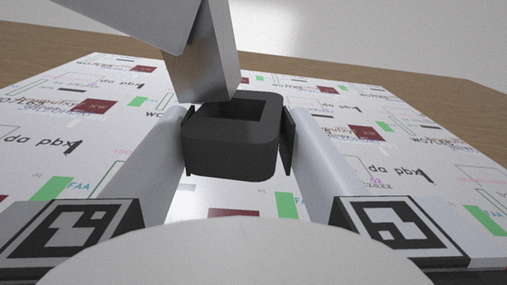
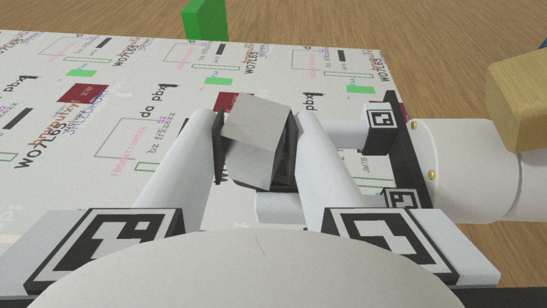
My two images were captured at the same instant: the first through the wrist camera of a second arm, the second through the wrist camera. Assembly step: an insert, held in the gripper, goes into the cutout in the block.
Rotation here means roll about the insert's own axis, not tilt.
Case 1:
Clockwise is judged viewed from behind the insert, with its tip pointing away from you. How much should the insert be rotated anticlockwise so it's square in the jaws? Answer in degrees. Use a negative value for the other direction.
+18.7
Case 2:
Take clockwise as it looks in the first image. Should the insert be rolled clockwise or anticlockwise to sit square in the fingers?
anticlockwise
